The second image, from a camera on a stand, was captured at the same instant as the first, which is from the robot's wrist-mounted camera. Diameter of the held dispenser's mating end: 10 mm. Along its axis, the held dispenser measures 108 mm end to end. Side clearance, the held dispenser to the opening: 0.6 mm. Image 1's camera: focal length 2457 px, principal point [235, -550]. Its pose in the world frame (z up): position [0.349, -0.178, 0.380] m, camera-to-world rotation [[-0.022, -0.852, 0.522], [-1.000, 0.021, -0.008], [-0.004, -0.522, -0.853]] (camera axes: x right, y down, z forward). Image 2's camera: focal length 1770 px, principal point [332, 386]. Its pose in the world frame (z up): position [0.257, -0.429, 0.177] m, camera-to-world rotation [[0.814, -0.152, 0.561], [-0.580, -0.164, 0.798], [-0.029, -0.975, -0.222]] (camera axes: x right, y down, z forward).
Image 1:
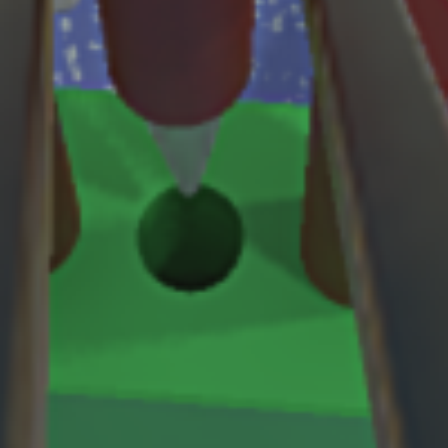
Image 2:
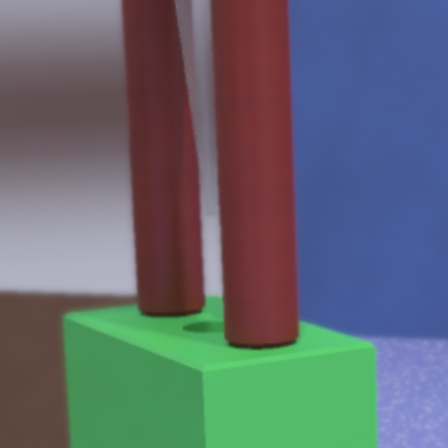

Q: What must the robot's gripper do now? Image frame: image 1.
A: It's lined up and straight, so slide it straight in.
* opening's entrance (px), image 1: [190, 237]
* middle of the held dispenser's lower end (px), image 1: [188, 184]
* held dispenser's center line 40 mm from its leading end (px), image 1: [180, 55]
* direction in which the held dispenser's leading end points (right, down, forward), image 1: [0.00, 0.52, 0.85]
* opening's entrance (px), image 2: [214, 326]
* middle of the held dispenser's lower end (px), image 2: [212, 214]
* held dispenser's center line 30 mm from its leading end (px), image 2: [204, 33]
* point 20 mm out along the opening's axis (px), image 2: [209, 210]
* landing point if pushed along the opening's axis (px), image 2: [216, 326]
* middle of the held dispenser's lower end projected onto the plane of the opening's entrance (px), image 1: [192, 234]
